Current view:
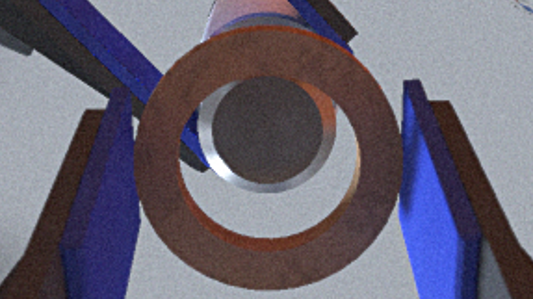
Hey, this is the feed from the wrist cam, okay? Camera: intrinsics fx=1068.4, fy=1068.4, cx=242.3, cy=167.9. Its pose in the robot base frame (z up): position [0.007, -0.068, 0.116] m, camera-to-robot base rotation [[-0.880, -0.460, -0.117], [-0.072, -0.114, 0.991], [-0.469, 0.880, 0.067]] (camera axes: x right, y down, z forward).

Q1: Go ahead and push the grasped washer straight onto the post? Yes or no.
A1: Yes. It's lined up and straight, so guide it straight on.
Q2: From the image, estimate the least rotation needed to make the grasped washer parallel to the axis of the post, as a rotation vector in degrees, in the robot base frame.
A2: [0, 0, 0]
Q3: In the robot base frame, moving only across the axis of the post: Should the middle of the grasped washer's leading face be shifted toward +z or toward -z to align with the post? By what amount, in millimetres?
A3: 0.1 mm -z
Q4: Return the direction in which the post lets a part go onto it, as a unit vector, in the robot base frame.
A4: [0.00, 0.98, -0.18]
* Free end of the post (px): [267, 130]
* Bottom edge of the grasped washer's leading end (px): [266, 276]
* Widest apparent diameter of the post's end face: 111 px
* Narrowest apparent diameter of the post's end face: 107 px
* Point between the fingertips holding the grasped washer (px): [267, 152]
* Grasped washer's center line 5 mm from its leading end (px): [268, 165]
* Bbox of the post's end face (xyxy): [211, 76, 322, 184]
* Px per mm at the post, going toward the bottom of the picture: 7.1
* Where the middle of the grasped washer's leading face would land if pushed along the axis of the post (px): [267, 131]
